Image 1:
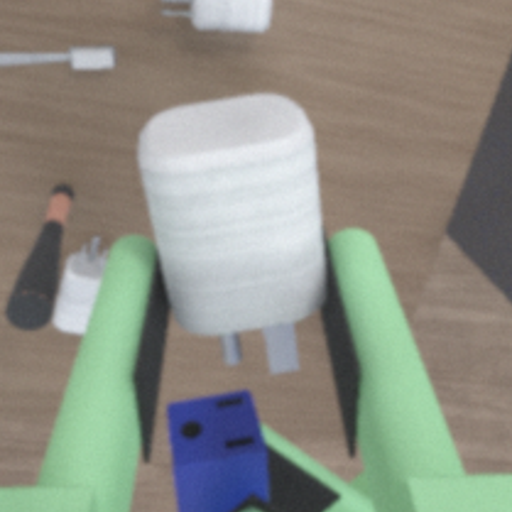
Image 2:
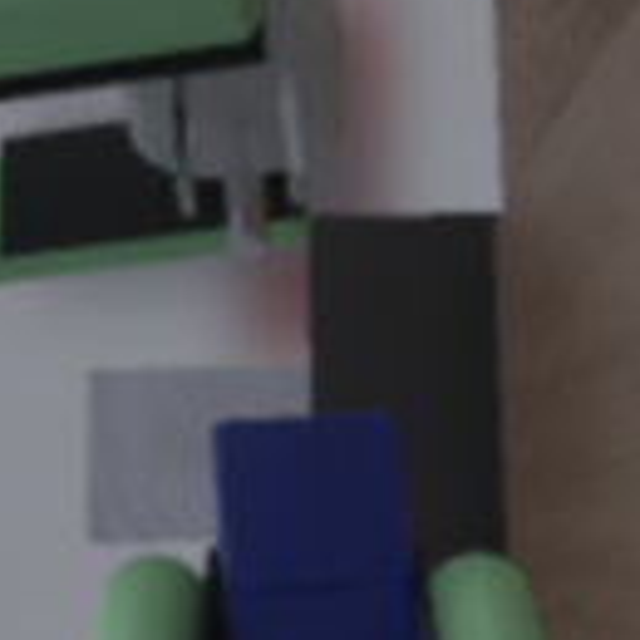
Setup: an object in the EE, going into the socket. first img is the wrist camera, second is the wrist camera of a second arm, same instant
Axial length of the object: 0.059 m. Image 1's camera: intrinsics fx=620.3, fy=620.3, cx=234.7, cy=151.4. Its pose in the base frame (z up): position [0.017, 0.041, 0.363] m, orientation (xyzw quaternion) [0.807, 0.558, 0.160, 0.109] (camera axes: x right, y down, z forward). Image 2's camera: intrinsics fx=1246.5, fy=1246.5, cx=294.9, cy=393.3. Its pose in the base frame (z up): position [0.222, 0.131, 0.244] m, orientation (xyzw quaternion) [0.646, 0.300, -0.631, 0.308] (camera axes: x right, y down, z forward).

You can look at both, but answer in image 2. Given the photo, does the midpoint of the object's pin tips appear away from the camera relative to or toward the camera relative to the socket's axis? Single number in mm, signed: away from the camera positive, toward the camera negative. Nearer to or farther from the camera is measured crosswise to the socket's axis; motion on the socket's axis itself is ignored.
-10.8

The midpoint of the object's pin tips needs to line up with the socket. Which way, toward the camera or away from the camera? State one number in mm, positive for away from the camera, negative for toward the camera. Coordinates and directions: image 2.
10.8

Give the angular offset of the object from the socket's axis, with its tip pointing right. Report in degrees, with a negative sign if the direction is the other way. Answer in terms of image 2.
1

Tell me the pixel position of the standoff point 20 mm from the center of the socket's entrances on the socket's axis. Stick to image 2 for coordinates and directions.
(284, 298)

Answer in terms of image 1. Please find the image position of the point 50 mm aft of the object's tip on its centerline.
(228, 162)

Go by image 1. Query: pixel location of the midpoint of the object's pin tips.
(257, 354)

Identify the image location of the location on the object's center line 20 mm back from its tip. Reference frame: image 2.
(234, 91)

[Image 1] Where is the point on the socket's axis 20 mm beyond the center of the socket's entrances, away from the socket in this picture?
(210, 364)

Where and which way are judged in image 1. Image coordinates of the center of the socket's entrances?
(214, 425)

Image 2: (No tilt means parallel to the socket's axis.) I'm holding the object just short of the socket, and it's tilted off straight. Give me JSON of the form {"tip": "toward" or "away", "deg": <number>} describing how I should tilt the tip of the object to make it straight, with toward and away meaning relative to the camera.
{"tip": "away", "deg": 6}

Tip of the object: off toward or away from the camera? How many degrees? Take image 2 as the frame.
Toward, 6°

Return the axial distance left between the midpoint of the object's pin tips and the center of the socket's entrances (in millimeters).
25.1 mm

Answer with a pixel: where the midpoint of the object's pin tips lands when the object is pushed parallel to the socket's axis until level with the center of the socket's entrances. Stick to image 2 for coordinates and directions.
(260, 419)

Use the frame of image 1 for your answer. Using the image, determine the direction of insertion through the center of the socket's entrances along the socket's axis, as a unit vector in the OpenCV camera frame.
[0.03, 0.91, 0.41]

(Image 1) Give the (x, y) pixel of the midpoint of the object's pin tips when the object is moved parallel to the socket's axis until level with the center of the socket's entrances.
(259, 432)

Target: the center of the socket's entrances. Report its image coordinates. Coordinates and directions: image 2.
(296, 449)

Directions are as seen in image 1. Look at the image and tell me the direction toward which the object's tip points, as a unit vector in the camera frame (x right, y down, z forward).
[0.13, 0.89, 0.43]

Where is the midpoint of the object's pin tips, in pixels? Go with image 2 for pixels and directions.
(246, 221)

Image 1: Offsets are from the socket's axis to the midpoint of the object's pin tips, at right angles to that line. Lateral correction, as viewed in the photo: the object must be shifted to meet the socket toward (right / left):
Left

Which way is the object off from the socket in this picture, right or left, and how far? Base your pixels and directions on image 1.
Right, 11.1 mm

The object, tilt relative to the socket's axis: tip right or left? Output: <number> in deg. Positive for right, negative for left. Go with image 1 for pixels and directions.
6

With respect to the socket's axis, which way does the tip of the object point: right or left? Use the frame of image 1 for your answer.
Right
